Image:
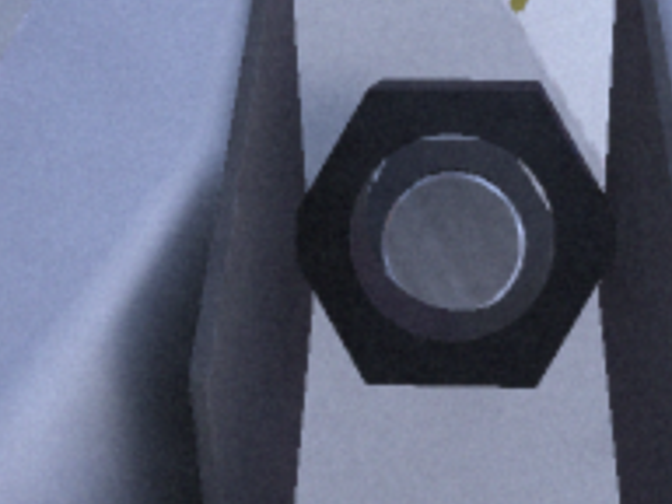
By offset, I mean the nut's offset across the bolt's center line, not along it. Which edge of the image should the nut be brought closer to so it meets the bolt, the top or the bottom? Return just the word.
bottom
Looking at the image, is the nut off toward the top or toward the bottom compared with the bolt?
It's off toward the top of the image.
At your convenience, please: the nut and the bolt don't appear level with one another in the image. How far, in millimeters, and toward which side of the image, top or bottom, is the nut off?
Toward the top, 2 mm
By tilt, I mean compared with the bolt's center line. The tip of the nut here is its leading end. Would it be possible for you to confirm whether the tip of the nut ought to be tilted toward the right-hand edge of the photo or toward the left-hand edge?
It ought to be tilted toward the left-hand edge.
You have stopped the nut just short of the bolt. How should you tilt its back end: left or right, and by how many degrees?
Right, 3°
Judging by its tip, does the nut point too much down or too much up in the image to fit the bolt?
up
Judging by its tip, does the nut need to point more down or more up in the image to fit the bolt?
down
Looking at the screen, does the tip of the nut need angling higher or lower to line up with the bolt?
Lower
